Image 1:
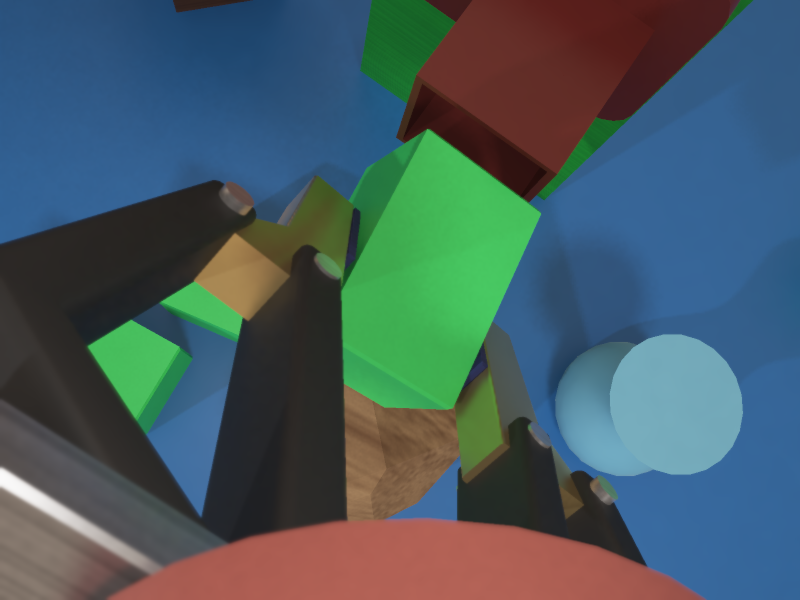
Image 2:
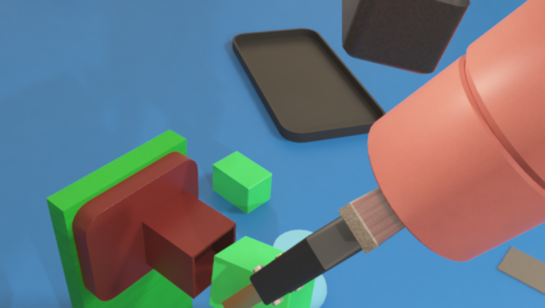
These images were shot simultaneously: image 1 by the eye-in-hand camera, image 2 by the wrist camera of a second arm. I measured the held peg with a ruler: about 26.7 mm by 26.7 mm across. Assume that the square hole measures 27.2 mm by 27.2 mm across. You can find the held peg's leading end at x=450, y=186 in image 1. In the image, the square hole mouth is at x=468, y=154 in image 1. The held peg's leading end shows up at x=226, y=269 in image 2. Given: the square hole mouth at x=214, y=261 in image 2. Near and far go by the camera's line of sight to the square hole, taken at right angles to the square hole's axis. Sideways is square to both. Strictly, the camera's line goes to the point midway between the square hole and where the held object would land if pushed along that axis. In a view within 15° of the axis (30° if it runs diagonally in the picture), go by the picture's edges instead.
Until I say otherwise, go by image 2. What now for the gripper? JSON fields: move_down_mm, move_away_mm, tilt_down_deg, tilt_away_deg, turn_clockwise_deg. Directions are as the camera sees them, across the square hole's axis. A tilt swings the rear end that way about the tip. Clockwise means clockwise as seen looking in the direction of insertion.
{"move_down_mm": 0.1, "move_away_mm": -1.4, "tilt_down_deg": 10, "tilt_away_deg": 1, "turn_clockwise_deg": -17}
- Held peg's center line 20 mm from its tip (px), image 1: x=407, y=273
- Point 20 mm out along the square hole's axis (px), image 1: x=411, y=234
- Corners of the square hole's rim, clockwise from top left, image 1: x=422, y=83, x=547, y=172, x=508, y=213, x=402, y=139
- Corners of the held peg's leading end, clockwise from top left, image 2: x=214, y=255, x=243, y=237, x=238, y=281, x=209, y=302
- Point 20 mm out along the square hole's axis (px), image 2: x=245, y=282
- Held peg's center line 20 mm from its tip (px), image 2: x=261, y=284
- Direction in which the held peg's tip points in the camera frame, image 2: [-0.86, -0.27, 0.44]
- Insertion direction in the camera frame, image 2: [-0.78, -0.42, 0.47]
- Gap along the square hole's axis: 7 mm
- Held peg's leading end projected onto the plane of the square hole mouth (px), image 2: x=216, y=261
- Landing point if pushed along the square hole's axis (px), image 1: x=471, y=158
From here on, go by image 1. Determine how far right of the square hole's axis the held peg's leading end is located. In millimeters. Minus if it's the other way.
1
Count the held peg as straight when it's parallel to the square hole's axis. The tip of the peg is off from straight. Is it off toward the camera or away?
away
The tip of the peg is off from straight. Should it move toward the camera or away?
toward
